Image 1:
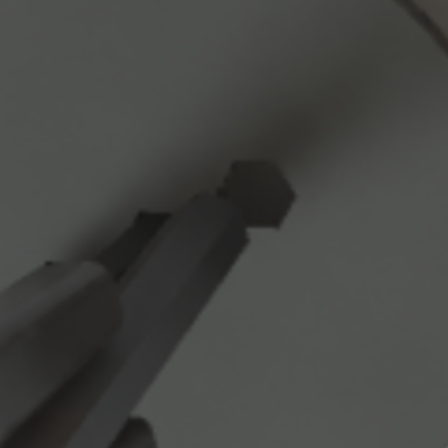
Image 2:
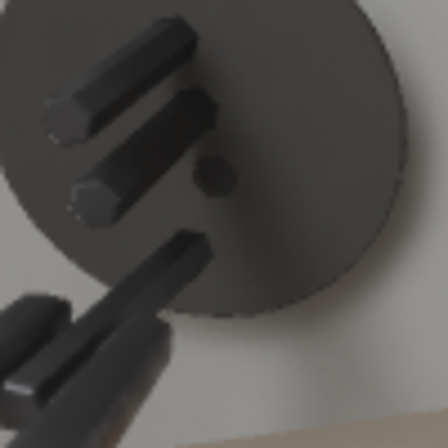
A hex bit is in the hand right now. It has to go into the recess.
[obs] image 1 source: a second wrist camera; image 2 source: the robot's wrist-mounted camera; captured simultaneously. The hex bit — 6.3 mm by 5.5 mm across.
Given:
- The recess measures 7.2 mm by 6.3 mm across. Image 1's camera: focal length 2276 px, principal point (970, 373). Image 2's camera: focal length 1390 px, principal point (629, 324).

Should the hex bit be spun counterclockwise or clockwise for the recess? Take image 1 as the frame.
Counterclockwise

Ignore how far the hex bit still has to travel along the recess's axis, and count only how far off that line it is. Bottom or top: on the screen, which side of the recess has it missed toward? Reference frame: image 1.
top

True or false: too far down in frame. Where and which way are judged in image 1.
False

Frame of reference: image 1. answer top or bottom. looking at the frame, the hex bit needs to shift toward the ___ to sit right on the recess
bottom

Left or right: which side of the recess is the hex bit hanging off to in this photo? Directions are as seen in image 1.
right

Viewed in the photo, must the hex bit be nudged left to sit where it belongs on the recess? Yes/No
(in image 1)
Yes

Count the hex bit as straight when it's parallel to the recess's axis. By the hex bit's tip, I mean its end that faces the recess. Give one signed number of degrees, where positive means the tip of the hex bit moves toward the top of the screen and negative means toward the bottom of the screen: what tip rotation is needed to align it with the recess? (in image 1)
-4.6

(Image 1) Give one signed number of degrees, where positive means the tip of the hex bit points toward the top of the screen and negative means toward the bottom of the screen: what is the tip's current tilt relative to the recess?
4.6

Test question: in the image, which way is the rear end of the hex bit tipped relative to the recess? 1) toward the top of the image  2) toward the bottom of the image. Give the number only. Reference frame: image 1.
2
